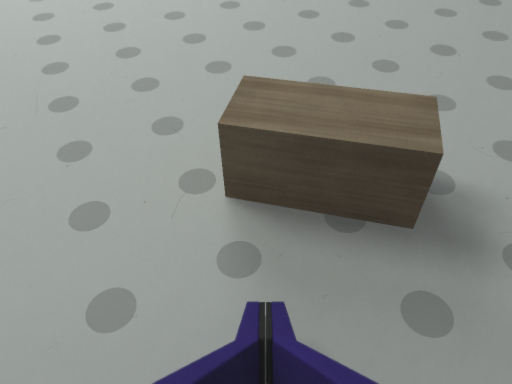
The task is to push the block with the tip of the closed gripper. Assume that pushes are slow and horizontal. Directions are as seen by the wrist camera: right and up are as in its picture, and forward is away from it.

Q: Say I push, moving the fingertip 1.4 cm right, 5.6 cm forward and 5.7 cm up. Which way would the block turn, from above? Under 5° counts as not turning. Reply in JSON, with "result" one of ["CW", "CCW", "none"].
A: {"result": "CW"}

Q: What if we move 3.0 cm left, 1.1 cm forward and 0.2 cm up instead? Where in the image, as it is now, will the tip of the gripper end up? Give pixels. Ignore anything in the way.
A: [180, 307]

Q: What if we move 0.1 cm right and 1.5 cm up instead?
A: [268, 277]
